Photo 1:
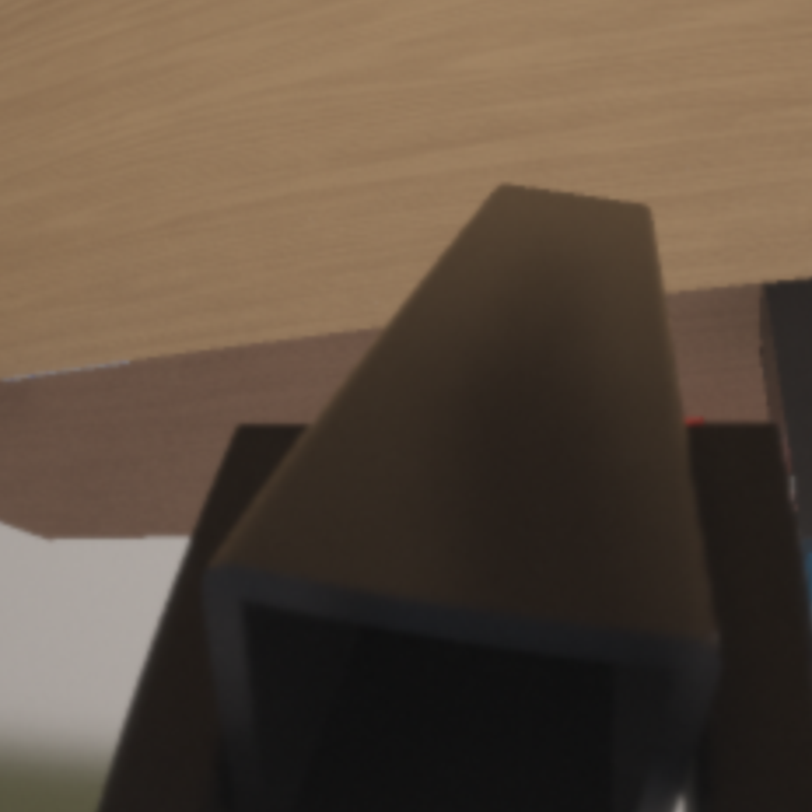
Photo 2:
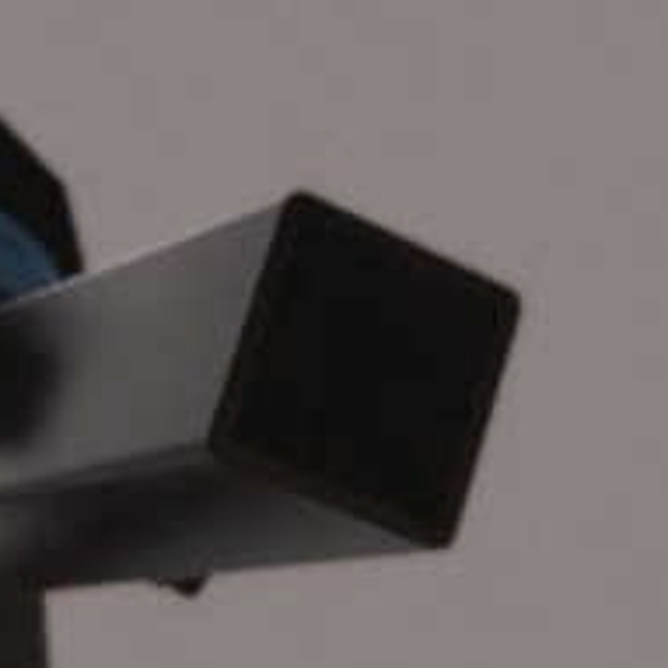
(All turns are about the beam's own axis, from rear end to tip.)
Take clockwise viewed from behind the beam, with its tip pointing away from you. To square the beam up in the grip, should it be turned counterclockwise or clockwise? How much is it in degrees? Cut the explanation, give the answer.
counterclockwise, 10 deg
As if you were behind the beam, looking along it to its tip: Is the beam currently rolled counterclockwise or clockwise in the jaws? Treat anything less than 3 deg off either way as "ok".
clockwise
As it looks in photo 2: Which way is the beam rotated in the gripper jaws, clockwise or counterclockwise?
counterclockwise
